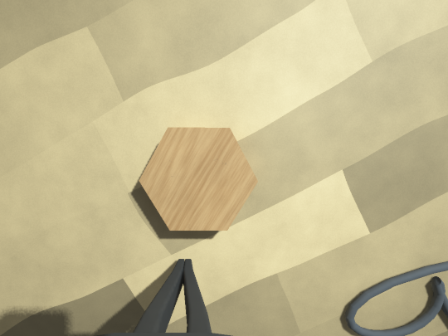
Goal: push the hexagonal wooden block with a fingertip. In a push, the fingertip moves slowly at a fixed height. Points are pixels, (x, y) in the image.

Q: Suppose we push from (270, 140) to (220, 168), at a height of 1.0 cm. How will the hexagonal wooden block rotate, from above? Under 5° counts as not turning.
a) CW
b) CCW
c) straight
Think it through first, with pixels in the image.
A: In the image, it goes mostly left.
The center of mass is at (198, 180).
The push's line passes through the center of mass.
Pushing left, through the center of mass, slides it with almost no turn.
Answer: c
